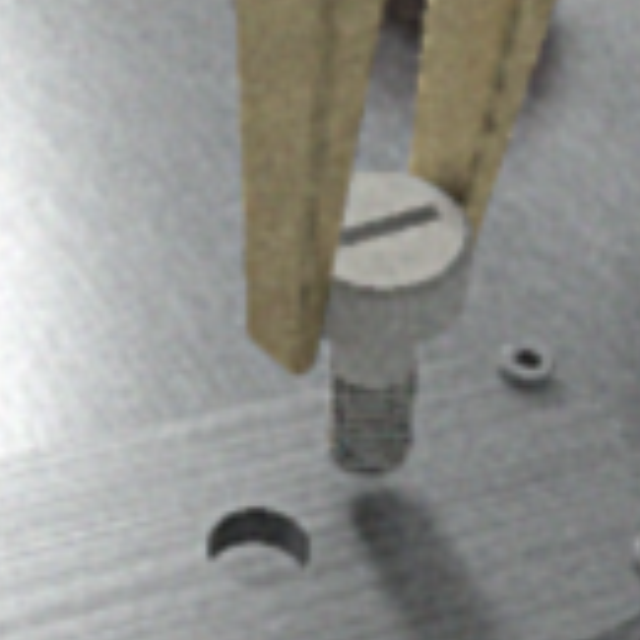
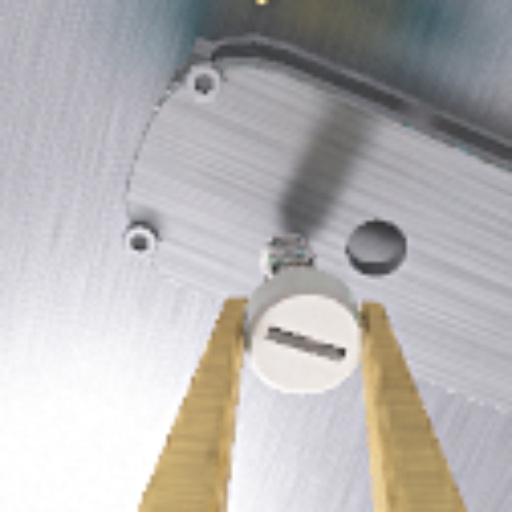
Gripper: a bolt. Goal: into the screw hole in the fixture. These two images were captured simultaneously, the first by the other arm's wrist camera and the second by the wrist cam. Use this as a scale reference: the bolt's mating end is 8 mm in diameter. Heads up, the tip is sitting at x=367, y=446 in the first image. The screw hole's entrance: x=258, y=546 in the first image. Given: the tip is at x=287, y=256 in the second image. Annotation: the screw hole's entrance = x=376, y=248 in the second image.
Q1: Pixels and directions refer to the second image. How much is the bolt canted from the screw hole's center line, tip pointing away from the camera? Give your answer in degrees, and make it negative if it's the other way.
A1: +1
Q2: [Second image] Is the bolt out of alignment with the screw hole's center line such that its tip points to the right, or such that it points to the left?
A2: left
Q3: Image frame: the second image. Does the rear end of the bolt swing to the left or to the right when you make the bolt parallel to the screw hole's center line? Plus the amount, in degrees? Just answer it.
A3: left, 6°
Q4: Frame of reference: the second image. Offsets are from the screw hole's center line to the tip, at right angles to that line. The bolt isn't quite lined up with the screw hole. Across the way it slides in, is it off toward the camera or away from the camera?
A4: toward
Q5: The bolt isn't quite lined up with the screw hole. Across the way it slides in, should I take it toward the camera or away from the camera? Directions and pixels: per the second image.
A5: away
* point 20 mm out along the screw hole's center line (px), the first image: x=273, y=381
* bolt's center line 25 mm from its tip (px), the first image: x=379, y=251
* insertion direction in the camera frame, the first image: [-0.09, 0.75, 0.65]
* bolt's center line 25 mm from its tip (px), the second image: x=304, y=334
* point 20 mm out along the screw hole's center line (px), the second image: x=385, y=309
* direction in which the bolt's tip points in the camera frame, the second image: [-0.09, -0.37, 0.92]
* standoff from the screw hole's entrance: 3.5 mm
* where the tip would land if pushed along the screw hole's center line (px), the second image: x=287, y=247
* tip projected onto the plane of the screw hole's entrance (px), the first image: x=363, y=473
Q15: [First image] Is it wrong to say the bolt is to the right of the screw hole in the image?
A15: No
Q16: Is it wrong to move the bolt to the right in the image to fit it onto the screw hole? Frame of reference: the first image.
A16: Yes
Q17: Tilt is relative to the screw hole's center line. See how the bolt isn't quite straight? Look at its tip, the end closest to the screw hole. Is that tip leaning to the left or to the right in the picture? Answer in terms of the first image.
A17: Right
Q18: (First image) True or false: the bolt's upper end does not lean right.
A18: true
